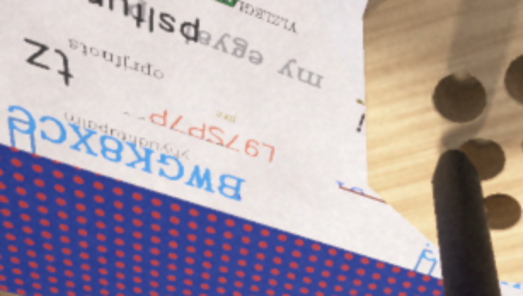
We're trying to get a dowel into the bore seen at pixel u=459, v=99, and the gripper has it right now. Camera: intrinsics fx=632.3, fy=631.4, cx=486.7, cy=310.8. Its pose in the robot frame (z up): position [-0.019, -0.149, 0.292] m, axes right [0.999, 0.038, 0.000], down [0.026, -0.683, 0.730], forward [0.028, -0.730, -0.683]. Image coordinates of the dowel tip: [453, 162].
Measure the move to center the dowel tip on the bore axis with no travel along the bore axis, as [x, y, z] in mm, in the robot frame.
[1.5, 15.4, 0.0]

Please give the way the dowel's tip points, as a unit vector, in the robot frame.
[-0.13, 0.09, -0.99]

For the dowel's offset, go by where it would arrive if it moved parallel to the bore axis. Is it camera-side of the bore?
No.

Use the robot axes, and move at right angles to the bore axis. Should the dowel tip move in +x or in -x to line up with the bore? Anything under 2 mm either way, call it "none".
none

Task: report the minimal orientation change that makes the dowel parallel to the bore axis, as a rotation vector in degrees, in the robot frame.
[-5, -7, 0]

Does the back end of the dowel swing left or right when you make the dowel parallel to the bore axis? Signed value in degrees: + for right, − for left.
-8

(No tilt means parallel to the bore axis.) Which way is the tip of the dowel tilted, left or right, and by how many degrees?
Left, 8 degrees

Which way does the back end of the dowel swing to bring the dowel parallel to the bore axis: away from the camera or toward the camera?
Toward

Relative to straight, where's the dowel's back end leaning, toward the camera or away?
It's leaning away from the camera.
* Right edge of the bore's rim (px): [486, 102]
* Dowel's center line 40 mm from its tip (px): [470, 280]
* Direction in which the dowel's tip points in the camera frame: [-0.13, -0.79, 0.60]
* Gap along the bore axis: 3.5 mm
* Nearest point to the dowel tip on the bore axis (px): [459, 107]
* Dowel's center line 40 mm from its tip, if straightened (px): [446, 268]
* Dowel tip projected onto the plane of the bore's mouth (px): [453, 154]
